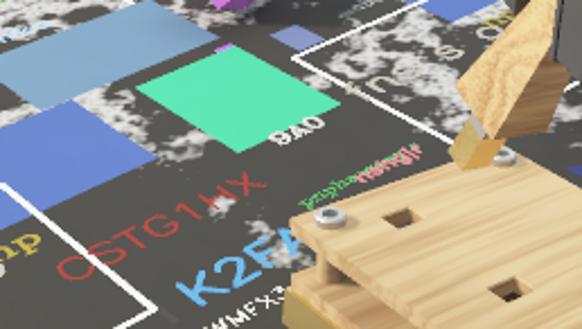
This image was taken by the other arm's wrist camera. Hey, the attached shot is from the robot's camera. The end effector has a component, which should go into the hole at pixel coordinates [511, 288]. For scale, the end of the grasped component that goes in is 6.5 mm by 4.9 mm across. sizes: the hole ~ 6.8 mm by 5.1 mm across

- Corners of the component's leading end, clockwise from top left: (447, 151), (474, 147), (488, 167), (461, 171)
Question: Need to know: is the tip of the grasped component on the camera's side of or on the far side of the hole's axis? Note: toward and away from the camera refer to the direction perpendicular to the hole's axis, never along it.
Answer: Far side
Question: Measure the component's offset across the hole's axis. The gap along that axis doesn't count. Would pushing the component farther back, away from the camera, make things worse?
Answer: Yes
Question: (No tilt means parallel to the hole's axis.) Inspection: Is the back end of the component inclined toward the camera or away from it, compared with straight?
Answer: The back end is inclined 14° toward the camera.
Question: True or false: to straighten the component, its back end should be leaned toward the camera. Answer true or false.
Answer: false
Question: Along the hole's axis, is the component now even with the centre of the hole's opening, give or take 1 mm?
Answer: No
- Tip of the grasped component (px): (467, 159)
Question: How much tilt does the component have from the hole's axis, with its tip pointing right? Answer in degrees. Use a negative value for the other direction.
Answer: -22
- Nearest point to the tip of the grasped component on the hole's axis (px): (522, 197)
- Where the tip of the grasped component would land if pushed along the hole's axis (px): (459, 248)
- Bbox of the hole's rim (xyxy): [488, 276, 535, 301]
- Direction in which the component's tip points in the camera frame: [-0.42, 0.57, 0.70]
